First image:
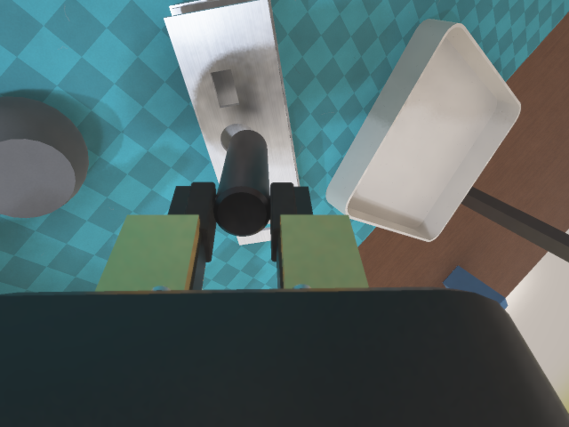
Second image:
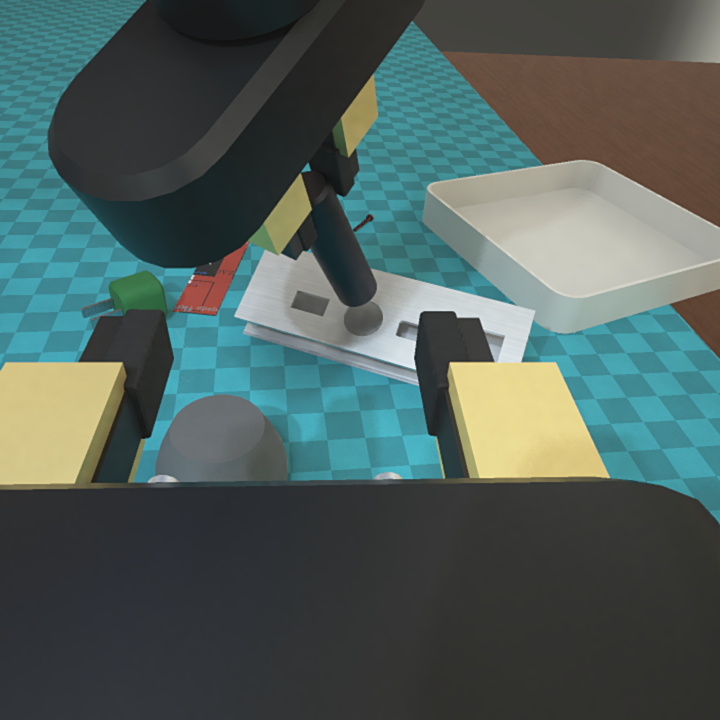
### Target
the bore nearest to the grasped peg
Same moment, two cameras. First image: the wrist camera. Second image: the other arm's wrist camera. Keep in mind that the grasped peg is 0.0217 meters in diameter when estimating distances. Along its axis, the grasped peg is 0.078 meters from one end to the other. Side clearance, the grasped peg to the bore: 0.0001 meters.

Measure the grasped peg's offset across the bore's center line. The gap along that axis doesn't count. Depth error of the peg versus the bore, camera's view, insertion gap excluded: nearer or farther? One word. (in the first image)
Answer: nearer
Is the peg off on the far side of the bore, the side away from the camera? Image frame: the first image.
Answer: No
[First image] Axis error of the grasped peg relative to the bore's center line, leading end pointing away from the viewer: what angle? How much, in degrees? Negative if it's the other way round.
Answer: +12
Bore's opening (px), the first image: (238, 140)
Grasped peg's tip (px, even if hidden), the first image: (247, 148)
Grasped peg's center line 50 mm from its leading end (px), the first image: (244, 184)
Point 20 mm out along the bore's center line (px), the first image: (237, 157)
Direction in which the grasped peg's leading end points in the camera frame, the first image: [-0.06, -0.47, 0.88]
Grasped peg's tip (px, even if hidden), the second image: (358, 291)
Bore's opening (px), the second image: (363, 317)
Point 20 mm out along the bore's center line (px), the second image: (359, 301)
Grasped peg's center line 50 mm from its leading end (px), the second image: (326, 230)
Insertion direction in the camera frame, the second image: [0.11, 0.37, 0.92]
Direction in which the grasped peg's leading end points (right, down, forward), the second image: [0.28, 0.45, 0.85]
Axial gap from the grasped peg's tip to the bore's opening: 17.0 mm
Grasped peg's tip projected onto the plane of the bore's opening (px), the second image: (361, 305)
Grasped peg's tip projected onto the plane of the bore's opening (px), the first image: (248, 133)
